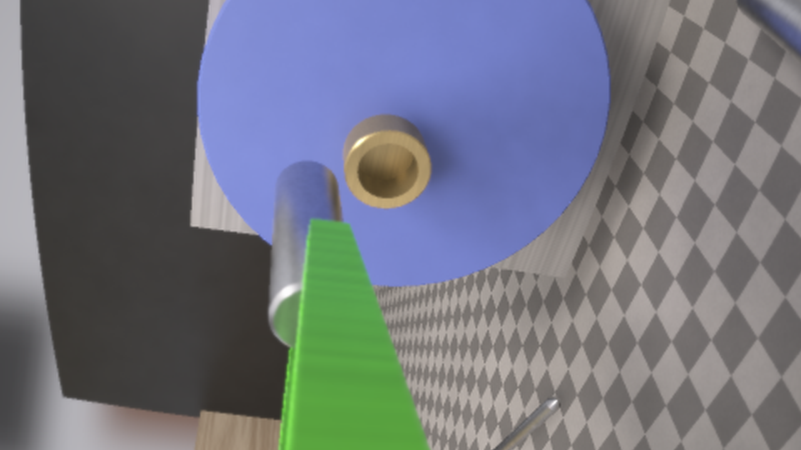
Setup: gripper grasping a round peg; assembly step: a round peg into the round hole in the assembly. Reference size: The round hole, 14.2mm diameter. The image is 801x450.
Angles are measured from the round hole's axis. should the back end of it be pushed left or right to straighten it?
left
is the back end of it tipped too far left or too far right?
right
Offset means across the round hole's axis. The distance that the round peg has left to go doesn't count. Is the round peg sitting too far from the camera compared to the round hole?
No
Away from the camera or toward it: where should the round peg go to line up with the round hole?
Away from it
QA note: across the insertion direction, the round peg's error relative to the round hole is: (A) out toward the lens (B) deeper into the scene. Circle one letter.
A
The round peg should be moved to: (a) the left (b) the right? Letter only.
b
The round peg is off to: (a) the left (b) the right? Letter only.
a
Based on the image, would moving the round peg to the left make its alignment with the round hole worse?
Yes
